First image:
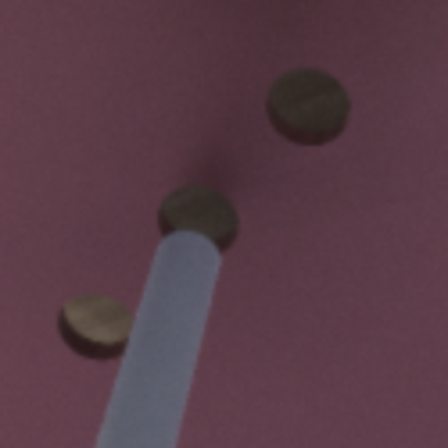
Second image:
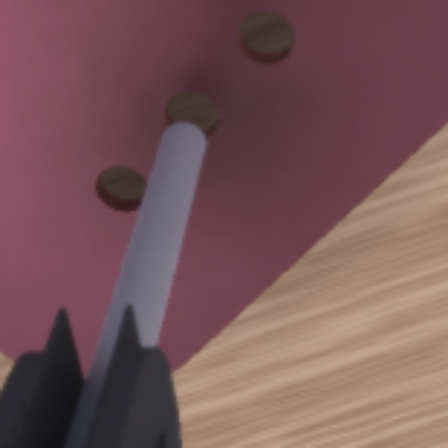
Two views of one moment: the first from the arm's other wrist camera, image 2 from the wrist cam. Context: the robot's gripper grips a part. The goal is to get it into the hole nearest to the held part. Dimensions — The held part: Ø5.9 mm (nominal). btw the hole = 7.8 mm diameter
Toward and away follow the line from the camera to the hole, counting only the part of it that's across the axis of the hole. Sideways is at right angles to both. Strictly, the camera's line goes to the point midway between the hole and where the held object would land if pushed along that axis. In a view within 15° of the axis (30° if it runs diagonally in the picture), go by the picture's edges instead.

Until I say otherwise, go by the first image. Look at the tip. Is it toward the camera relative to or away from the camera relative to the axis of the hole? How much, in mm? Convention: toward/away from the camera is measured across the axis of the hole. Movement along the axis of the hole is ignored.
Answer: 0 mm
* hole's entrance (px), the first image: (198, 222)
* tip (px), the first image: (188, 258)
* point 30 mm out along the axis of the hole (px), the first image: (151, 389)
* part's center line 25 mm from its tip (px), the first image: (147, 406)
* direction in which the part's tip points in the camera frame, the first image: [-0.03, -0.58, 0.81]
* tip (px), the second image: (184, 141)
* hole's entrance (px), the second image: (191, 116)
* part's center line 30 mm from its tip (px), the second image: (149, 264)
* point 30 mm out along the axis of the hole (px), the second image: (159, 230)
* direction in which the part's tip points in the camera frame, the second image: [-0.03, -0.58, 0.81]
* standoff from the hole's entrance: 7 mm
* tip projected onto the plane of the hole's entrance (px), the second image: (191, 116)
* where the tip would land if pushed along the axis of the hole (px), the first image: (198, 222)
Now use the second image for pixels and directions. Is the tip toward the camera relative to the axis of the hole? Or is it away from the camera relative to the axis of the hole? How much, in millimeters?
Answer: 0 mm
